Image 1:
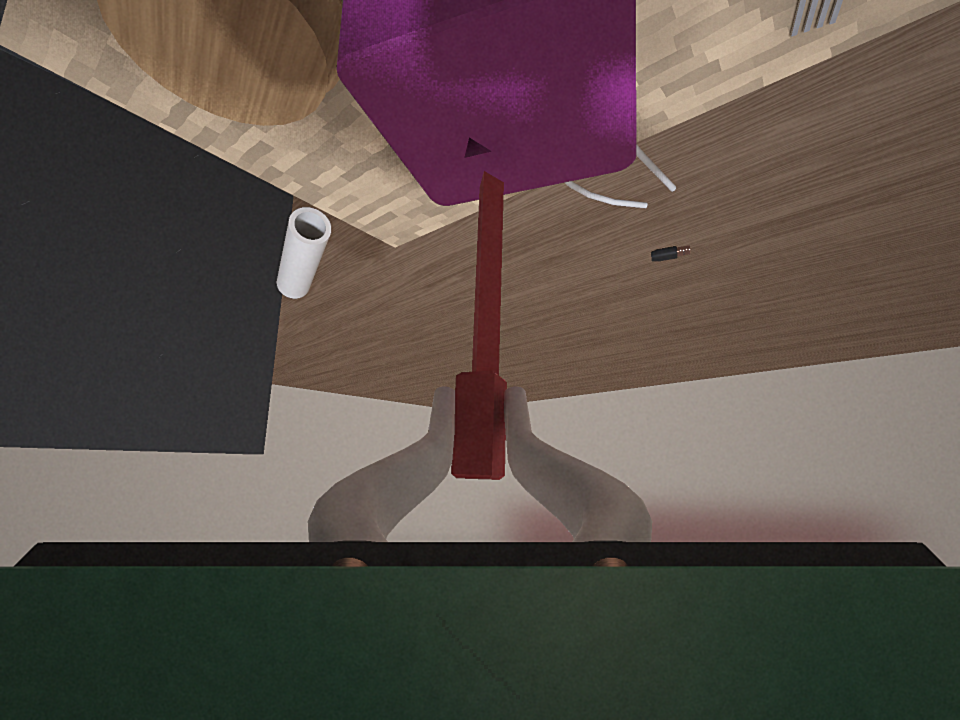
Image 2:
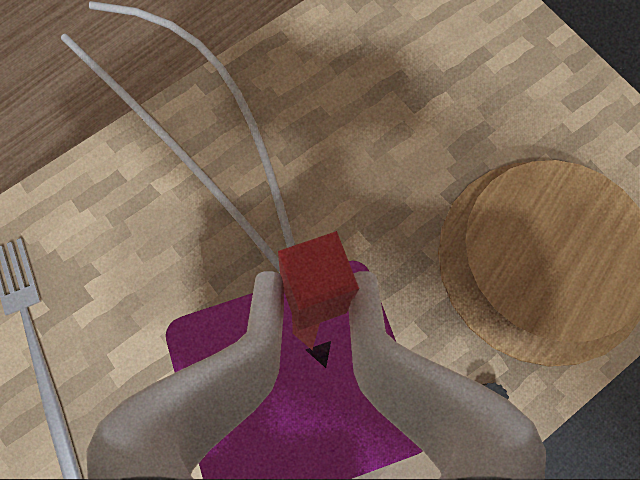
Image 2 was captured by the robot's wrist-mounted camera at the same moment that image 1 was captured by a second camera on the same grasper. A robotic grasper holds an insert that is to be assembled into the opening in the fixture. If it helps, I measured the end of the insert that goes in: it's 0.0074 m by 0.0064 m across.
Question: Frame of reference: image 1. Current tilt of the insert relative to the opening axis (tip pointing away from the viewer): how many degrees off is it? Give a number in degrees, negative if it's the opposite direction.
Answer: 1
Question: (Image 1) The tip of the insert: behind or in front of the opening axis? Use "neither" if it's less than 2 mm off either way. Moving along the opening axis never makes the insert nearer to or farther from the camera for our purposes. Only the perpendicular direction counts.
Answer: behind
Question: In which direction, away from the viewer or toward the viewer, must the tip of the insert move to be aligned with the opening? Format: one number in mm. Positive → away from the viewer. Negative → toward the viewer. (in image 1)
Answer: -4.0
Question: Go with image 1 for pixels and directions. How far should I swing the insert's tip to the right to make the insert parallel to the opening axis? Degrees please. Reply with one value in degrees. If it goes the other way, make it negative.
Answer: -2
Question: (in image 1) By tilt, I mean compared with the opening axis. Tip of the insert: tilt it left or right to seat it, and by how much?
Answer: Left by 2°
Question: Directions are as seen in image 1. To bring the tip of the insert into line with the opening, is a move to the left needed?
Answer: yes
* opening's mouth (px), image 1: [475, 149]
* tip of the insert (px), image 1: [489, 179]
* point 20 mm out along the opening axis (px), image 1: [474, 212]
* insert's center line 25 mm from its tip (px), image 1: [486, 259]
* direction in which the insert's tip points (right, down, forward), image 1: [0.04, -0.97, 0.25]
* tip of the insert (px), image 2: [307, 336]
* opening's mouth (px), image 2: [320, 352]
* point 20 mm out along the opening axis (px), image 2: [321, 344]
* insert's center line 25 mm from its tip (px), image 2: [309, 323]
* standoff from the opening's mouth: 6.9 mm
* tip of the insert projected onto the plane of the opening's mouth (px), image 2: [307, 339]
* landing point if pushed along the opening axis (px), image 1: [489, 158]
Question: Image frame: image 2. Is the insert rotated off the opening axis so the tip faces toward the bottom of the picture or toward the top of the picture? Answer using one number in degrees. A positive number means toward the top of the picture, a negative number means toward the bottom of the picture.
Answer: 1
